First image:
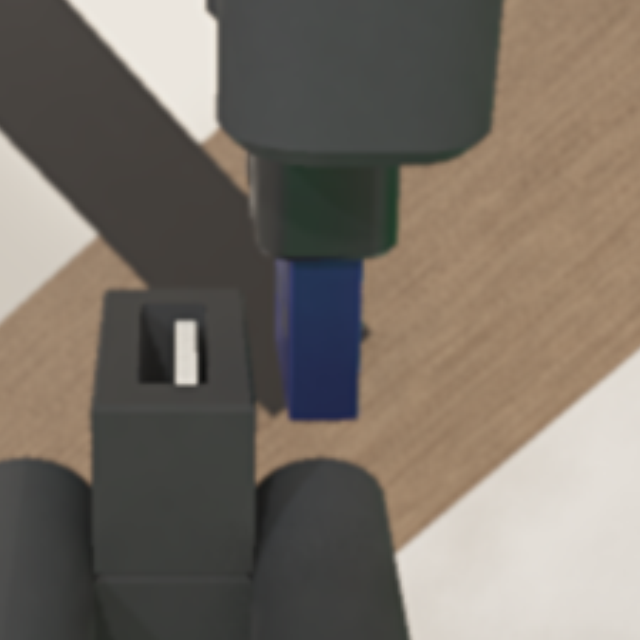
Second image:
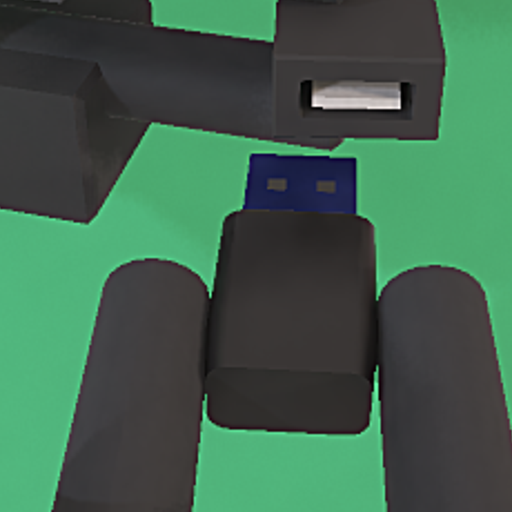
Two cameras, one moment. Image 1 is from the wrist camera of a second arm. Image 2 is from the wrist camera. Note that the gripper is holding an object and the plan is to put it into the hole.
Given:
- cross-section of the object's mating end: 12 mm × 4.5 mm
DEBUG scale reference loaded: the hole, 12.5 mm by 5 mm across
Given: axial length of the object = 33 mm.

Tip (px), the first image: [314, 375]
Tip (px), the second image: [303, 169]
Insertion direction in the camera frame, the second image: [0.04, -0.53, 0.85]
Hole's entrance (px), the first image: [173, 341]
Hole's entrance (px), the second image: [357, 100]
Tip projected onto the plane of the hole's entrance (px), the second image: [303, 168]
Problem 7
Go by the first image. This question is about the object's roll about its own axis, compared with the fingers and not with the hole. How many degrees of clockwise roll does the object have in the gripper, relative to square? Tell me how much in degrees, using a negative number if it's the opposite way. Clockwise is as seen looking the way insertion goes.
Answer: 0
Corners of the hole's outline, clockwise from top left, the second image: [300, 80], [416, 83], [413, 120], [299, 117]
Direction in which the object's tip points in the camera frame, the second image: [0.06, -0.51, 0.86]
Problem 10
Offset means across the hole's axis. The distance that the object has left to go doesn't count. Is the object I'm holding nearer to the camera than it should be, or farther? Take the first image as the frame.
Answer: It's nearer than it should be.
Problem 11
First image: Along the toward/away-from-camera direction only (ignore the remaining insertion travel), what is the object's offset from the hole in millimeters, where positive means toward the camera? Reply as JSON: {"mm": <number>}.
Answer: {"mm": 5.1}
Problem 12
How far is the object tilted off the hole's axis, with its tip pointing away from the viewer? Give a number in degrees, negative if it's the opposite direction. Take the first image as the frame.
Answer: +2
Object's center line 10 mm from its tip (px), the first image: [317, 240]
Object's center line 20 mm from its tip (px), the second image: [294, 296]
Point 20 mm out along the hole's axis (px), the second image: [363, 225]
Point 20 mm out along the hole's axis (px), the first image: [173, 70]
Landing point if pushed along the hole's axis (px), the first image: [314, 380]
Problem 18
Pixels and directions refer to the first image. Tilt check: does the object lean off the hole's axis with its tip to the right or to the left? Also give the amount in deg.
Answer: 1 degree right
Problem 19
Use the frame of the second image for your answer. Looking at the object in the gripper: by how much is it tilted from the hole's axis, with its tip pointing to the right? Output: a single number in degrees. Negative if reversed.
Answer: +1
